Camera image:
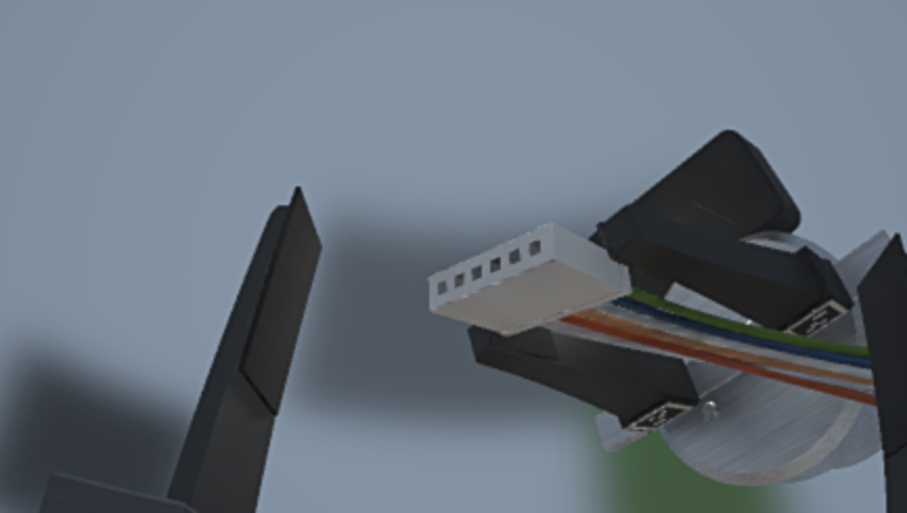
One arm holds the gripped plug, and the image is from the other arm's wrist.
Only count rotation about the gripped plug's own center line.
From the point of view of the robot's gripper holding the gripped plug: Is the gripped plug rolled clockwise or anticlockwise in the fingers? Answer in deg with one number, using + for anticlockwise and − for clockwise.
+15
